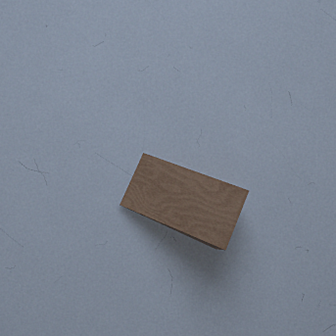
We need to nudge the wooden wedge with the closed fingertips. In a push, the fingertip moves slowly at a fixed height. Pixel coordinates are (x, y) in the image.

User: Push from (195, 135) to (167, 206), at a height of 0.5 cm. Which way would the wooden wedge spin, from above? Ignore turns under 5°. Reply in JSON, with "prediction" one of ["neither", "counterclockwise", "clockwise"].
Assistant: {"prediction": "counterclockwise"}
